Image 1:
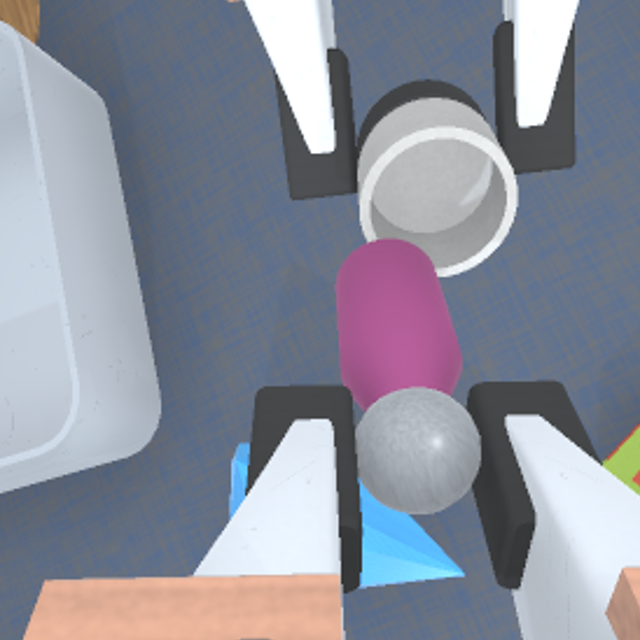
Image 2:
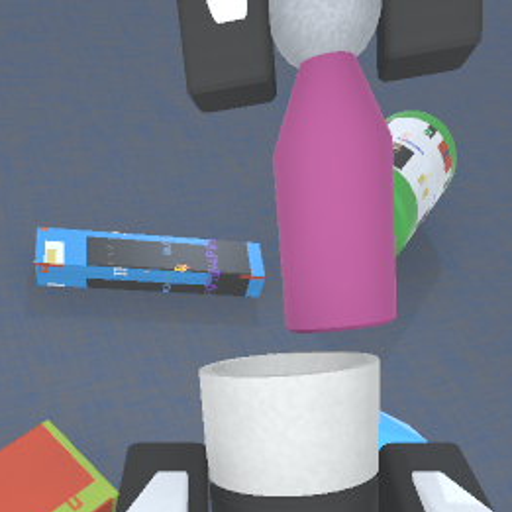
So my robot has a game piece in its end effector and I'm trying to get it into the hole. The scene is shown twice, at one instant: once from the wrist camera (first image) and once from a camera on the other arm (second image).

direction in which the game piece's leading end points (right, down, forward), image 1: [-0.02, -0.61, 0.79]
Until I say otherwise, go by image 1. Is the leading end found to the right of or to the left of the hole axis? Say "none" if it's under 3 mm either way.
left
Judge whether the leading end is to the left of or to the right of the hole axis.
left
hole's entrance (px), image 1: [437, 207]
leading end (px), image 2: [340, 326]
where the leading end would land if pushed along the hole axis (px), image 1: [384, 274]
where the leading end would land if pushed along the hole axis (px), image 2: [340, 349]
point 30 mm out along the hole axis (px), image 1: [471, 331]
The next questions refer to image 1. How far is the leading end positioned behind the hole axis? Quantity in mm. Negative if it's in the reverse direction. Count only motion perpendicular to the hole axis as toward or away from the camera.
8
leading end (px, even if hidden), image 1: [386, 284]
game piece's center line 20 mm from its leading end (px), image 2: [331, 150]
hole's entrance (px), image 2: [287, 362]
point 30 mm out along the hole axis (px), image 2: [274, 59]
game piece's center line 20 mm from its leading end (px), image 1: [401, 368]
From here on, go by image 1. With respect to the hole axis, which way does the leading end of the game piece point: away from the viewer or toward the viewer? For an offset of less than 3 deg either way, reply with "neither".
neither
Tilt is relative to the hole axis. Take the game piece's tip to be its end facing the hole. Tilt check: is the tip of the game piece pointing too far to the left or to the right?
left
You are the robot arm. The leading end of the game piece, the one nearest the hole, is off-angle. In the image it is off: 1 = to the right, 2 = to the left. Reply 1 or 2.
2
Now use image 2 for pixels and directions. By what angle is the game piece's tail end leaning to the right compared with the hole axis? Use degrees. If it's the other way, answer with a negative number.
-2
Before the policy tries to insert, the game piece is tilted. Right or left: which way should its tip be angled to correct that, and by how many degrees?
Left, 2 degrees
